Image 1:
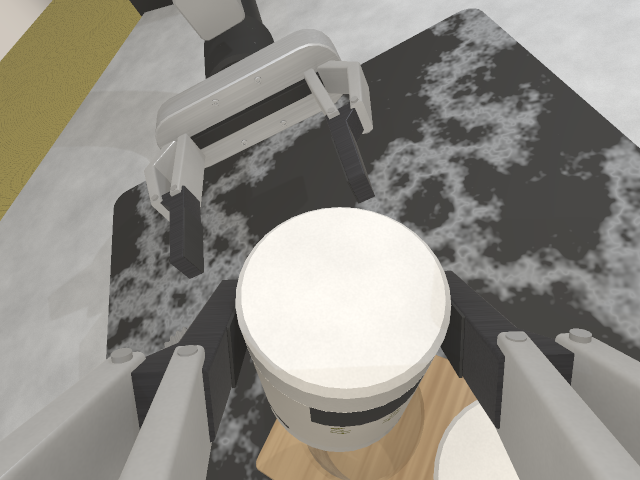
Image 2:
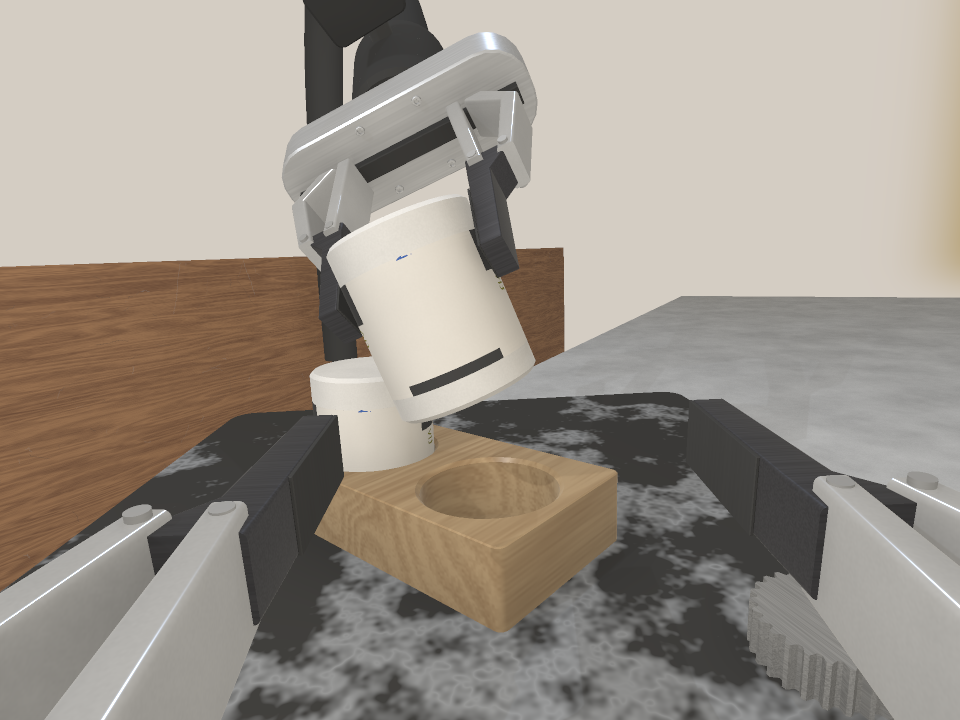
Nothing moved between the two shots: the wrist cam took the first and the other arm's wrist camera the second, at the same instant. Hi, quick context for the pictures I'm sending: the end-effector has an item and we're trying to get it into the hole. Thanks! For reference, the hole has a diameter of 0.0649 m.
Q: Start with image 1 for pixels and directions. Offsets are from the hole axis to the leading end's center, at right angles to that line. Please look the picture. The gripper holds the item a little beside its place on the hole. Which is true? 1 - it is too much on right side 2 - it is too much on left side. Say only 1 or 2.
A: 1
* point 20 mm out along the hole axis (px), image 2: x=488, y=442
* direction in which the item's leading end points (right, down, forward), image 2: [0.39, 0.91, 0.14]

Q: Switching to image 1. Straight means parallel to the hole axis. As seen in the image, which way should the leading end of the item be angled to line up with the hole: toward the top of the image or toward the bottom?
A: top

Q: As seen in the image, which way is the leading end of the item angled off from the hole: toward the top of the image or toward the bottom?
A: bottom
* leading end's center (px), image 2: x=470, y=392
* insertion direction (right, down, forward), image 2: [0.04, 0.98, 0.20]
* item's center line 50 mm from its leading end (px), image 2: x=423, y=286
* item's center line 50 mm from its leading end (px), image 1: x=340, y=326

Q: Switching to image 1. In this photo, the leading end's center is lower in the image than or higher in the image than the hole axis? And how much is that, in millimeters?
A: higher, 6.0 mm

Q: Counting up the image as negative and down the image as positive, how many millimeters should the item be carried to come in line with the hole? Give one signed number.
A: +6.0 mm

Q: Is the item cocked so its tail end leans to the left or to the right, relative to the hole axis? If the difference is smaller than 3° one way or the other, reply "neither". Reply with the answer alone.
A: right

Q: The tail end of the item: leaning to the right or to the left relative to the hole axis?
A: right
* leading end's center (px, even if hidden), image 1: x=337, y=373
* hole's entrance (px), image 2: x=489, y=484
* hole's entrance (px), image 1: x=357, y=410
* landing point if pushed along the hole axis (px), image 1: x=367, y=397
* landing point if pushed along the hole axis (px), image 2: x=474, y=488
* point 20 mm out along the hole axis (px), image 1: x=344, y=402
